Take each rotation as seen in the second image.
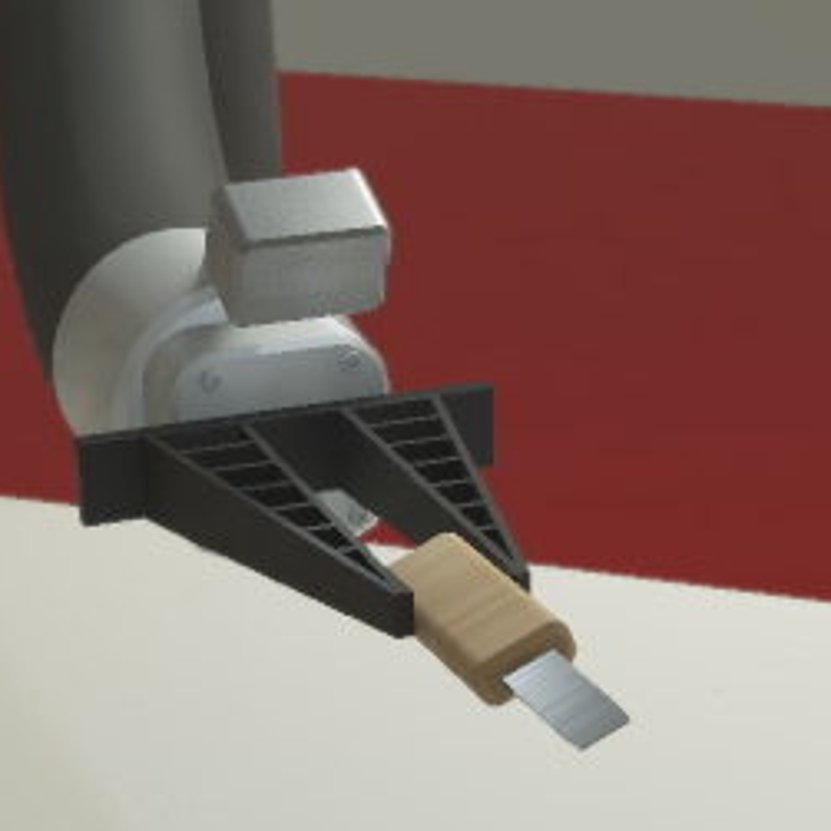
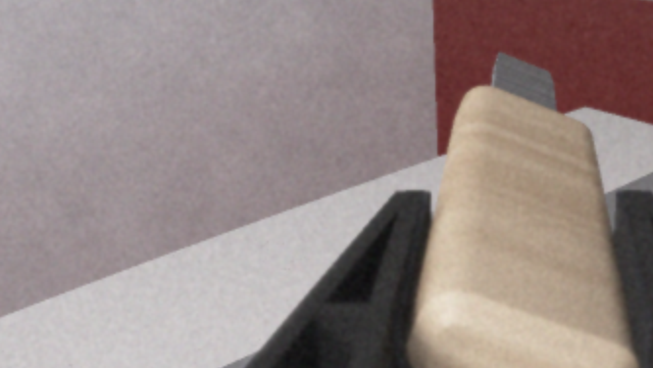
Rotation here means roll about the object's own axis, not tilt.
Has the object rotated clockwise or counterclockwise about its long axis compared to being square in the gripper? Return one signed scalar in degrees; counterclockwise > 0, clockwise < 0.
-23
